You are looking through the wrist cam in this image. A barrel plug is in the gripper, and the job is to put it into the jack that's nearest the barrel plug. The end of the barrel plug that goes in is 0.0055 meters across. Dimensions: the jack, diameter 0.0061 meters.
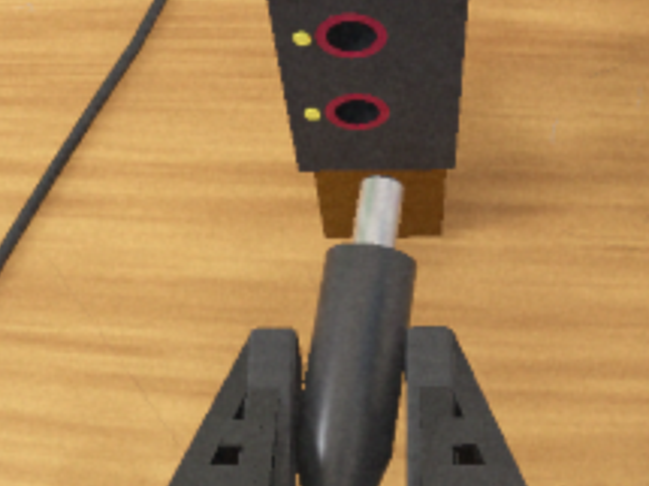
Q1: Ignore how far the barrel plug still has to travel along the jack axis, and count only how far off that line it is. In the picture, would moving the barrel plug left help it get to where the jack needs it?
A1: Yes
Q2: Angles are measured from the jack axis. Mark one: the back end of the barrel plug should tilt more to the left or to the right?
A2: right
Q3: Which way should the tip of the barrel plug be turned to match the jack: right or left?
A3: Left
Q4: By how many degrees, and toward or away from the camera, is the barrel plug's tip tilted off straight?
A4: 3 degrees, toward the camera.
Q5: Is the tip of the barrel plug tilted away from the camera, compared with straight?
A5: No
